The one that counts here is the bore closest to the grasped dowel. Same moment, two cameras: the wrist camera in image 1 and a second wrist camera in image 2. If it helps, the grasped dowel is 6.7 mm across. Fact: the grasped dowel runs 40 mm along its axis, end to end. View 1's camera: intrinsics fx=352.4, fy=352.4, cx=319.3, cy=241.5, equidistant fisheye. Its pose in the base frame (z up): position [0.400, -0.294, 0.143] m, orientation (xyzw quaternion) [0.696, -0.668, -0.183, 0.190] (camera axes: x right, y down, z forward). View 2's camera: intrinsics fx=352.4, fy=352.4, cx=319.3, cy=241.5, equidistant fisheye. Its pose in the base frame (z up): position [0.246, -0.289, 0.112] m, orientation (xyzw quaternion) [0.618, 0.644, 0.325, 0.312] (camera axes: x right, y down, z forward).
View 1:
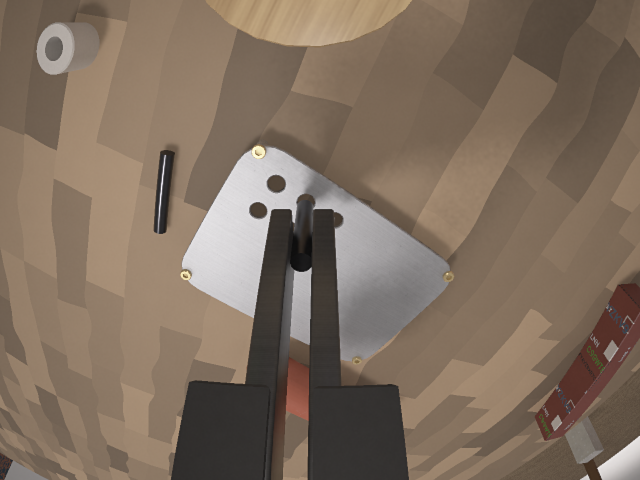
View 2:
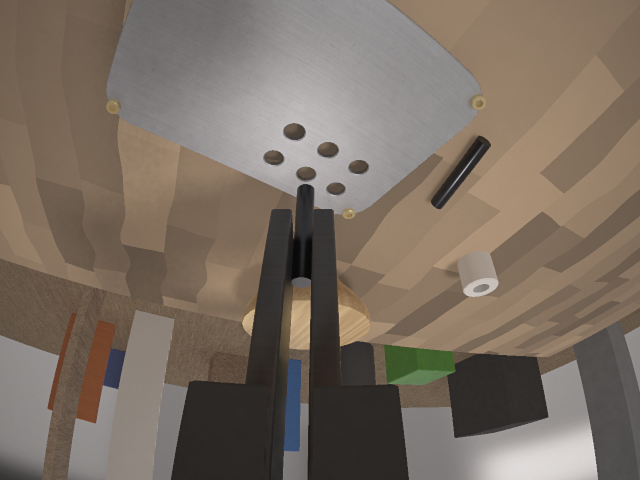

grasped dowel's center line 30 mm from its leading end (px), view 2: (302, 256)
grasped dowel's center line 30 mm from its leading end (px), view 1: (302, 245)
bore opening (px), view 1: (306, 202)
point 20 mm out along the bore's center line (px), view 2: (304, 212)
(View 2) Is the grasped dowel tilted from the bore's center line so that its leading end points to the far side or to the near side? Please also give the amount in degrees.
near side, 1°
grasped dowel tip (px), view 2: (305, 190)
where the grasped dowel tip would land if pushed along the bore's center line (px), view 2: (306, 176)
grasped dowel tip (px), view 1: (305, 207)
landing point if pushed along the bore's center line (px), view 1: (305, 199)
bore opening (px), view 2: (306, 174)
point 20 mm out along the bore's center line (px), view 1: (304, 225)
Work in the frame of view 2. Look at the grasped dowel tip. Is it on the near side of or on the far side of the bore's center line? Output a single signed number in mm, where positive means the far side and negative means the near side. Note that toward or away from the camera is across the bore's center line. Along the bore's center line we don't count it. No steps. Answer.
+1.2
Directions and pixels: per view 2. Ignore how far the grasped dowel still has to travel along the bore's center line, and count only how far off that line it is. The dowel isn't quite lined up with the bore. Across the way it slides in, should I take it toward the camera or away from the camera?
toward
